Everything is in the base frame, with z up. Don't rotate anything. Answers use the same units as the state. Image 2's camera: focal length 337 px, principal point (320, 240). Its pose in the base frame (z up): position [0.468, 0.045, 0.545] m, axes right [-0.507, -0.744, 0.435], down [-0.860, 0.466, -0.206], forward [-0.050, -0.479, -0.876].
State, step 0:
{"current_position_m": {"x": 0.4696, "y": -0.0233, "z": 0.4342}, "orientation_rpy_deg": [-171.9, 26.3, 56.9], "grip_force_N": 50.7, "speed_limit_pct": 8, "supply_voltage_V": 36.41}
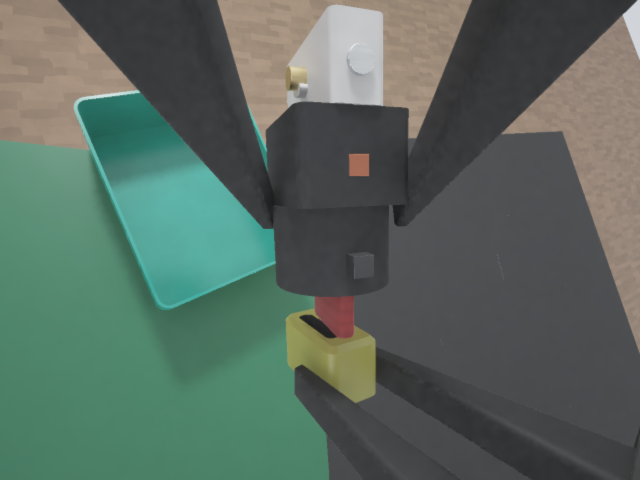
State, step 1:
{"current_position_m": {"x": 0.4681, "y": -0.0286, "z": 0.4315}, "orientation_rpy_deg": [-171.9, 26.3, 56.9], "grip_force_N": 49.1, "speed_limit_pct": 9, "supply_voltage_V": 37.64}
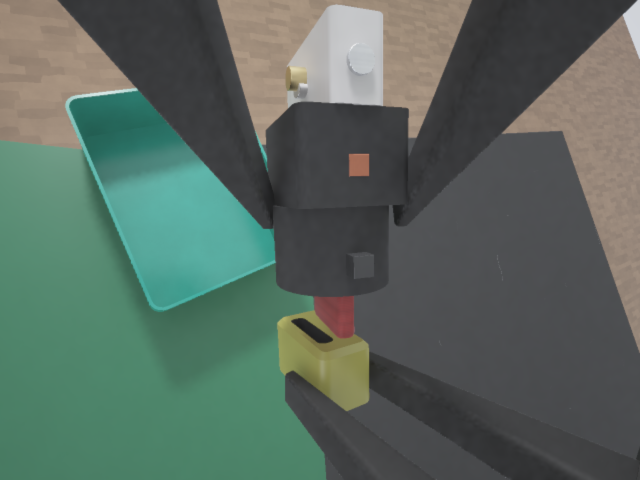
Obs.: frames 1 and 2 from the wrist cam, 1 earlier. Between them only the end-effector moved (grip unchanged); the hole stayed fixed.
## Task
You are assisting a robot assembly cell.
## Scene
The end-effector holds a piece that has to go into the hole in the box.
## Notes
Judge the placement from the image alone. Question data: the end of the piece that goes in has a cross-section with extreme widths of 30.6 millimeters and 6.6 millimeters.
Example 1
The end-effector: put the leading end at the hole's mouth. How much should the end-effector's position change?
{"x": -0.0021, "y": 0.0020, "z": -0.0206}

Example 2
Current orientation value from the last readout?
[-171.9, 26.3, 56.9]

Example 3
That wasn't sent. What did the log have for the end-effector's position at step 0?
{"x": 0.4696, "y": -0.0233, "z": 0.4342}
